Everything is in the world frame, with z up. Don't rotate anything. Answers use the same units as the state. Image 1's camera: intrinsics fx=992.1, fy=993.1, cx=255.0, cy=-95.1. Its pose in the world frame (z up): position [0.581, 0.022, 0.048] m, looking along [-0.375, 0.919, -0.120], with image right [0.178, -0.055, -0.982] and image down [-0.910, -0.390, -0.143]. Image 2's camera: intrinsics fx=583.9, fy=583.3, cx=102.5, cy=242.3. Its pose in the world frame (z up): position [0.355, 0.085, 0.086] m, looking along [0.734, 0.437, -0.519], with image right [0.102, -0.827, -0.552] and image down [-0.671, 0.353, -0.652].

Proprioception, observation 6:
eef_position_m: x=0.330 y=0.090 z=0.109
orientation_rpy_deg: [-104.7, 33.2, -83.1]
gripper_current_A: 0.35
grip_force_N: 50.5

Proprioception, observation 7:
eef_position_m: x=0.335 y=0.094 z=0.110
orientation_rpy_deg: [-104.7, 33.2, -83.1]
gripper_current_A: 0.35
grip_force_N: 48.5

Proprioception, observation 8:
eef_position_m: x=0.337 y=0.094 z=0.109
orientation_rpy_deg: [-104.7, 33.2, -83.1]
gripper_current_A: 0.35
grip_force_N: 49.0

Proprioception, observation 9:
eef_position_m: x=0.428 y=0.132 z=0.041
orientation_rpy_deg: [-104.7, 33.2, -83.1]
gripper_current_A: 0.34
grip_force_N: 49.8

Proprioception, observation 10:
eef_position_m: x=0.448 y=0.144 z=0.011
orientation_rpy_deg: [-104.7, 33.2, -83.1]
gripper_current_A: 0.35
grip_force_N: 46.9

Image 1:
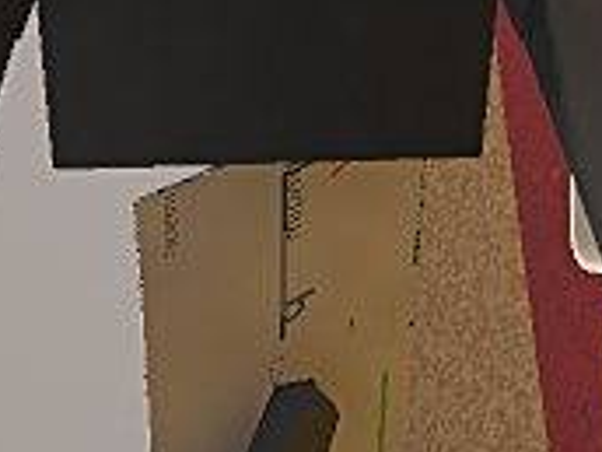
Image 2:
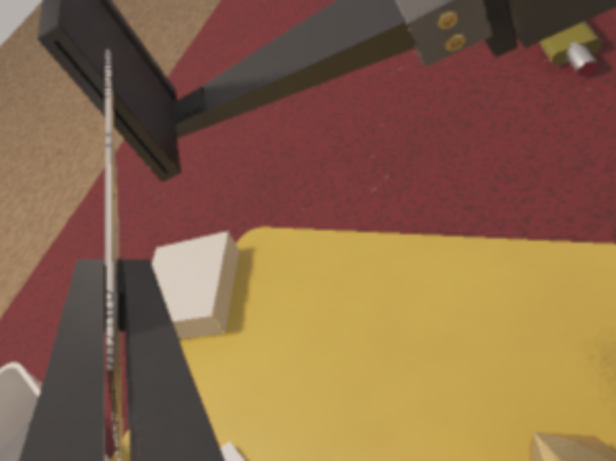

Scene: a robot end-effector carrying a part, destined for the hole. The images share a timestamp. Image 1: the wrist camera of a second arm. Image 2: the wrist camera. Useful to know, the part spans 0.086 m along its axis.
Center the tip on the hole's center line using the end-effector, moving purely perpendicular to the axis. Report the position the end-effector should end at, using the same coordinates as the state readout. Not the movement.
x=0.447 y=0.139 z=0.016
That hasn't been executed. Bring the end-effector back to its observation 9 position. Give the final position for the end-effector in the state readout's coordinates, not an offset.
x=0.428 y=0.132 z=0.041
